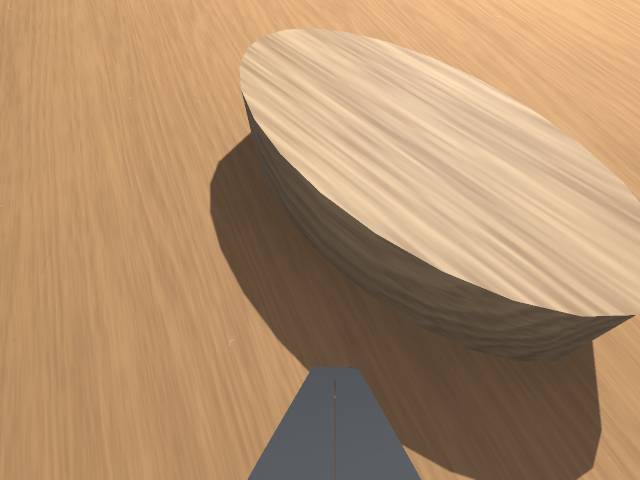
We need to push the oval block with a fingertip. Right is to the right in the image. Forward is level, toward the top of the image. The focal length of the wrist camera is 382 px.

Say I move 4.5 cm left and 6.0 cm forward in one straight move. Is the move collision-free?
Yes
